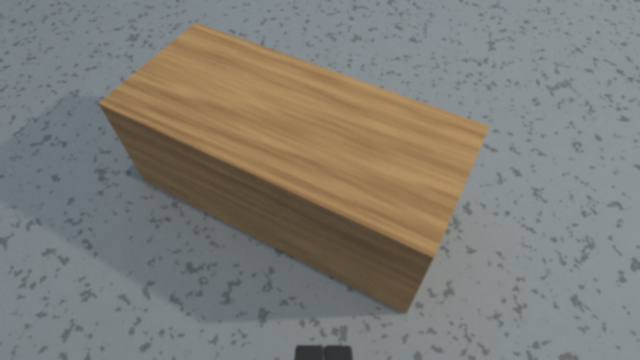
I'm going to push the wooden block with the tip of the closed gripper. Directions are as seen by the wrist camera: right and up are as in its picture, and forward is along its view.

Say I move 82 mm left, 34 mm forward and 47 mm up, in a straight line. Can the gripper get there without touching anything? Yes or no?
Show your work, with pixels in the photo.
Path of the gripper's tip: (323, 357) to (126, 210)
Height above the table: 25 mm to 26 mm
Nothing is in the way.
Answer: Yes
